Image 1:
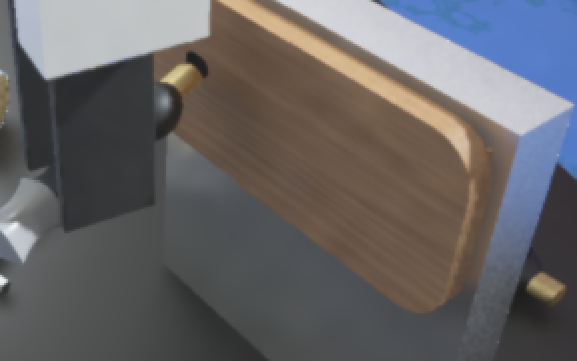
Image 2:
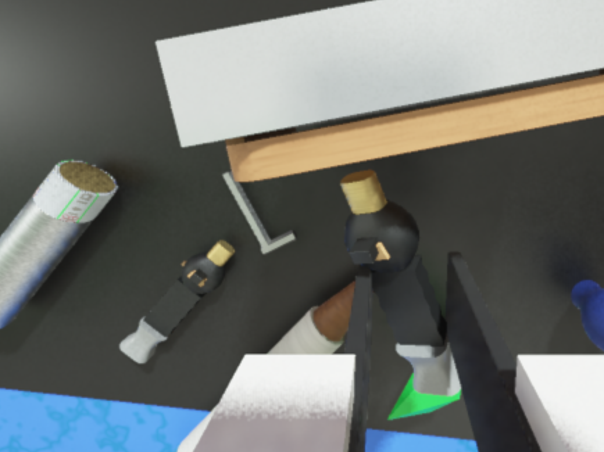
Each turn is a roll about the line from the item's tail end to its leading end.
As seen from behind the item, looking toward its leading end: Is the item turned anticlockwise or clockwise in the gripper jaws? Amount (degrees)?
Anticlockwise, 20.6°
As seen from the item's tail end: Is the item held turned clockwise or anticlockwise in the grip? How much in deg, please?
Anticlockwise, 20.6°
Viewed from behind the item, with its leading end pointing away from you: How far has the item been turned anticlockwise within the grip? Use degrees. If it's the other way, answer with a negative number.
+20.6
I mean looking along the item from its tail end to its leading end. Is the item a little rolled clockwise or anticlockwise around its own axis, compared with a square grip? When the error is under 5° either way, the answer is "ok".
Anticlockwise
